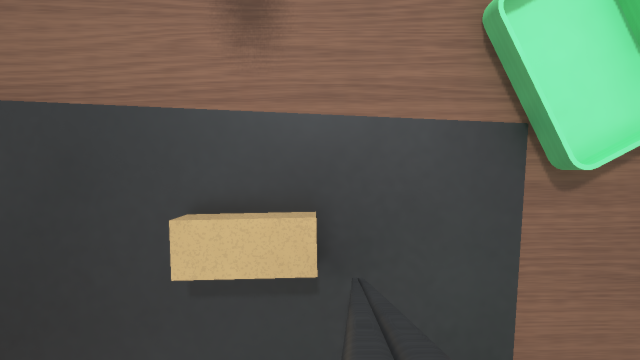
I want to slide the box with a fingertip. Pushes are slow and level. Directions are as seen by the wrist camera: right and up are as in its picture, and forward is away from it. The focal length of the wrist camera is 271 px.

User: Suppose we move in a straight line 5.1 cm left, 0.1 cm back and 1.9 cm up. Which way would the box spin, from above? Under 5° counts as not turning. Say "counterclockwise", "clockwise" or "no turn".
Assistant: no turn

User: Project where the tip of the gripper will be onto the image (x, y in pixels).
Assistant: [274, 254]

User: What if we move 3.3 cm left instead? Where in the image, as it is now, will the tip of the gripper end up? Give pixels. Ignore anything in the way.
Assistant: [303, 284]

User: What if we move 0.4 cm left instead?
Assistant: [351, 284]
